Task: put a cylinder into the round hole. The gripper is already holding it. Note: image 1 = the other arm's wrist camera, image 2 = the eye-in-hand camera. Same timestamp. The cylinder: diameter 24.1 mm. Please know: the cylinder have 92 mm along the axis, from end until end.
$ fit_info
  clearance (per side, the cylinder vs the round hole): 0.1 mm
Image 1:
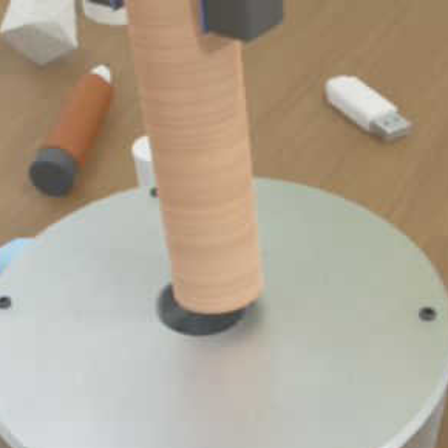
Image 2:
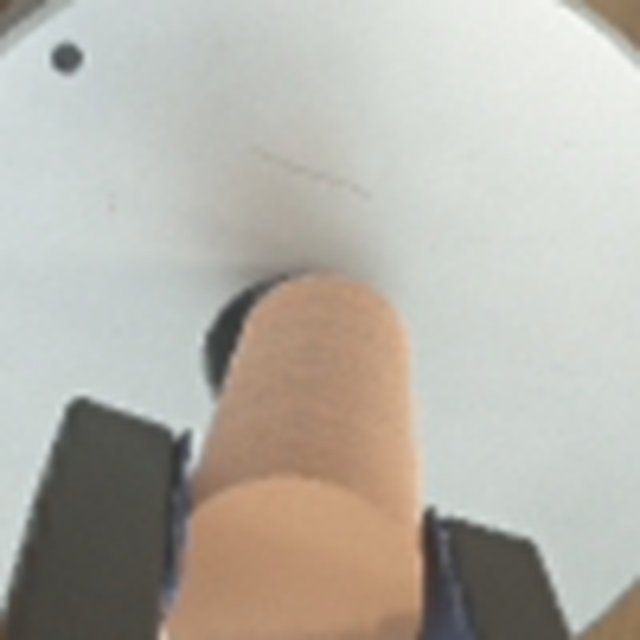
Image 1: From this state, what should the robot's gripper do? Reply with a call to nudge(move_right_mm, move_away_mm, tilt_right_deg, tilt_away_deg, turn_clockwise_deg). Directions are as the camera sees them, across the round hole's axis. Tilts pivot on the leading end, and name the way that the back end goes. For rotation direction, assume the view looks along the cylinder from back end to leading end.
nudge(-4.8, -0.6, 4, -10, 0)
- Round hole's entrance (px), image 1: [201, 303]
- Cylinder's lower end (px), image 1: [218, 288]
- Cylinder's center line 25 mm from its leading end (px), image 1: [206, 203]
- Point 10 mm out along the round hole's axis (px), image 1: [199, 275]
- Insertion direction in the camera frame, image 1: [0.05, 0.66, 0.75]
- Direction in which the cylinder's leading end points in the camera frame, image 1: [0.12, 0.77, 0.63]
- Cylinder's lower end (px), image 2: [323, 354]
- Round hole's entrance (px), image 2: [292, 359]
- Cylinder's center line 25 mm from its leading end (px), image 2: [317, 402]
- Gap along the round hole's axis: 4.3 mm
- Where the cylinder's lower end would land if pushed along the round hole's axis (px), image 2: [321, 343]
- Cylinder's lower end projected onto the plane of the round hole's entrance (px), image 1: [219, 300]
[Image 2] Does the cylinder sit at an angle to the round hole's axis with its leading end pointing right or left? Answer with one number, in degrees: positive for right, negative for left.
5
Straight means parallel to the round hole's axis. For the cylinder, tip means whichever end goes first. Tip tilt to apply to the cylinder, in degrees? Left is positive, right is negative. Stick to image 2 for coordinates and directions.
+5°
